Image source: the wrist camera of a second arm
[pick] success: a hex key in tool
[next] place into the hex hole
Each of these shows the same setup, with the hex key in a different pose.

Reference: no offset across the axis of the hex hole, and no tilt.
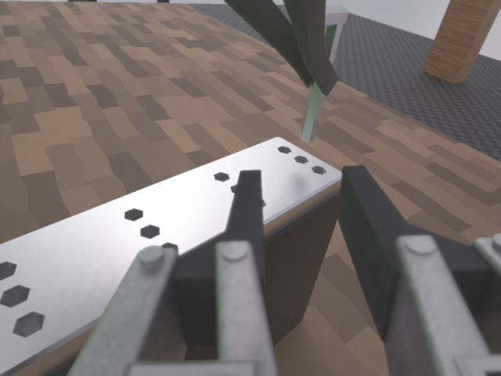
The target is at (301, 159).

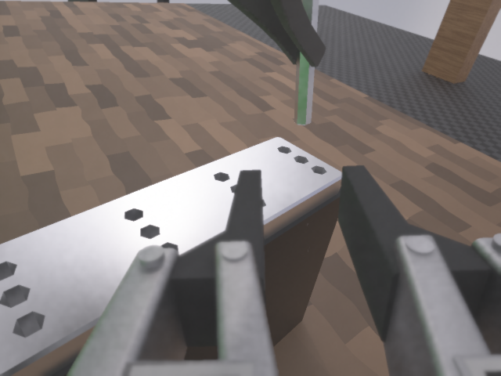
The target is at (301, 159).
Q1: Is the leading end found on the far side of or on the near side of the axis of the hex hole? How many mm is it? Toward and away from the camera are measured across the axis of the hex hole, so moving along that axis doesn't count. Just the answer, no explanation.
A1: 11 mm to the near side

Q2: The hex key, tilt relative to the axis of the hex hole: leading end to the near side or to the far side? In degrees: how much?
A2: 7 deg to the near side

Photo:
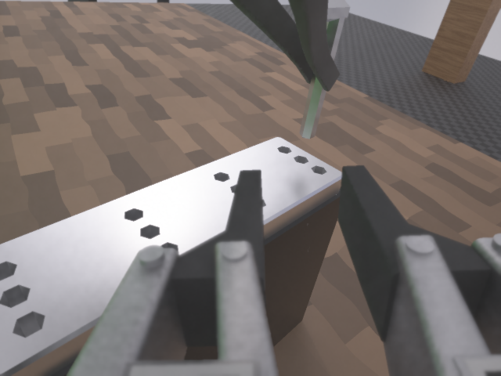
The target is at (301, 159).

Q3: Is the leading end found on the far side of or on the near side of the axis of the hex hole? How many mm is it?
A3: 0 mm

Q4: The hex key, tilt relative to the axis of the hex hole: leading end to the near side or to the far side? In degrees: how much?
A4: 1 deg to the near side

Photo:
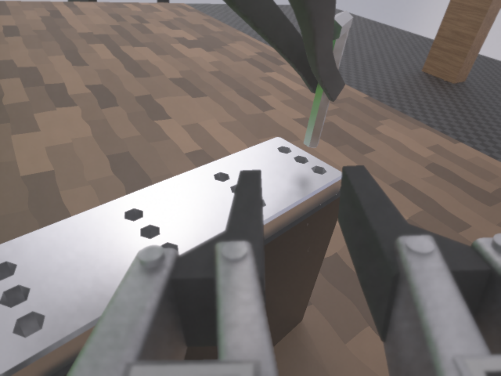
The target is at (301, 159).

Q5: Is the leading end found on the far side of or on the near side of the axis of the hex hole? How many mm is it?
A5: 2 mm to the near side

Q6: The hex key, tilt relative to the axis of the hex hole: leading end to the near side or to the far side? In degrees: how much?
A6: 0 deg

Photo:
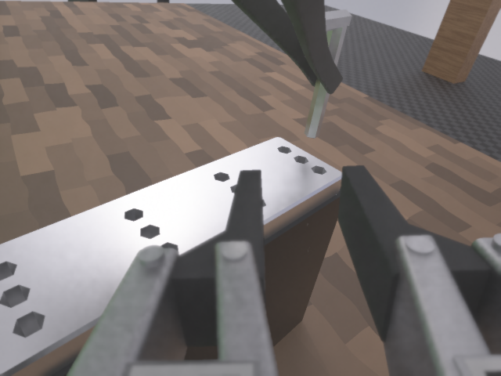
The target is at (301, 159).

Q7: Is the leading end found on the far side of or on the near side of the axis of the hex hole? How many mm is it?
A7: 12 mm to the far side

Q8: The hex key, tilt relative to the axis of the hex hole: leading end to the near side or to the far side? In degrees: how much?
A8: 0 deg

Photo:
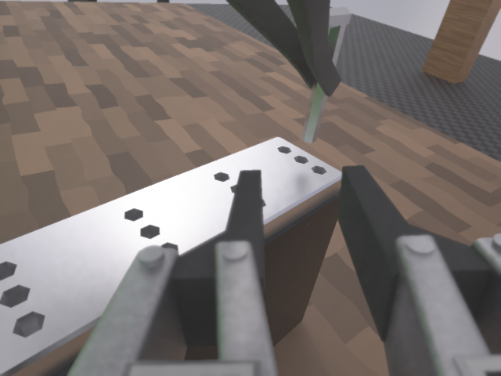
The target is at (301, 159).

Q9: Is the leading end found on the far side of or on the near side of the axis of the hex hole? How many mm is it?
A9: 1 mm to the far side

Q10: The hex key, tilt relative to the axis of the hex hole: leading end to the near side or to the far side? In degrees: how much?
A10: 0 deg

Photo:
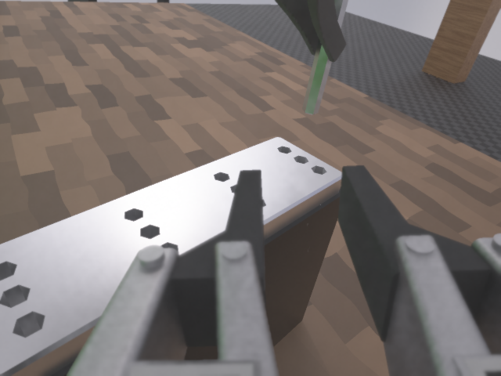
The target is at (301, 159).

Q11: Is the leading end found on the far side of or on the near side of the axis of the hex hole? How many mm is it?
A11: 0 mm

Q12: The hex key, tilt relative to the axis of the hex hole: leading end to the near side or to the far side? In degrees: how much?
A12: 2 deg to the near side
